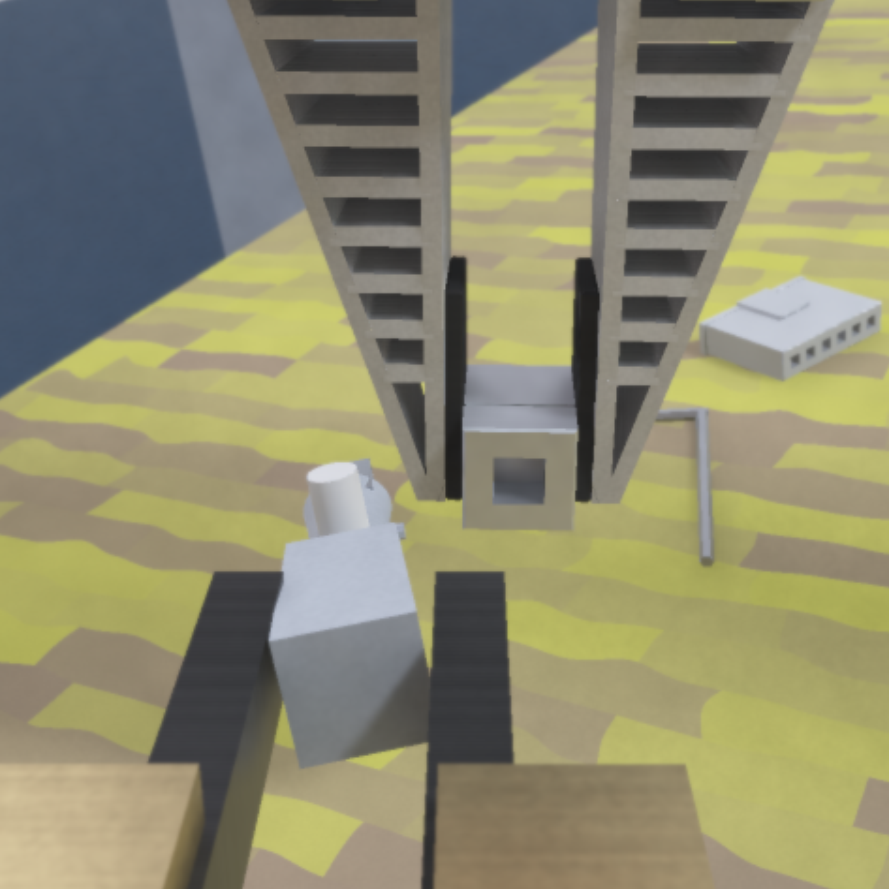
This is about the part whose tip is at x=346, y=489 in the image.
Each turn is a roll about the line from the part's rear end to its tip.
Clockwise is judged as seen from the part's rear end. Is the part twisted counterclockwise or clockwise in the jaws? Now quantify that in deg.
Counterclockwise, 10°
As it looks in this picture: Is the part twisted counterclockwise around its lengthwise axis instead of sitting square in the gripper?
Yes
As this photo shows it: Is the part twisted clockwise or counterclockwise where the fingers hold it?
Counterclockwise
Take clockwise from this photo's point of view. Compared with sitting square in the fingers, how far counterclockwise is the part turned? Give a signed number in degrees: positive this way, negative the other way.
10
